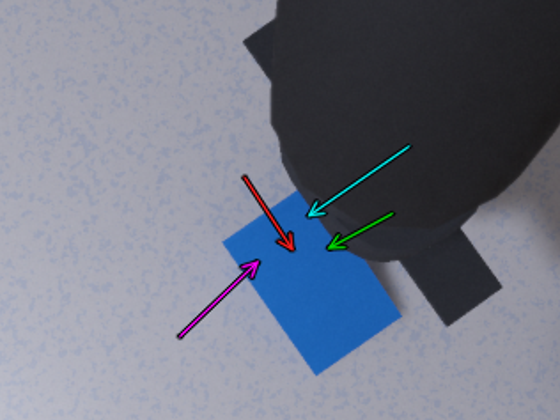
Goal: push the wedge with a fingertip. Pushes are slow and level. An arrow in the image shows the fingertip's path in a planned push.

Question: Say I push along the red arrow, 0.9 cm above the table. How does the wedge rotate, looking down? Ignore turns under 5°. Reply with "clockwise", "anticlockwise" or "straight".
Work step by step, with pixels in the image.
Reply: The push goes from [244, 177] to [292, 249].
In the image, it goes mostly down.
The center of mass is at [301, 263].
The push's line passes through the center of mass.
Pushing down, through the center of mass, slides it with almost no turn.
Answer: straight
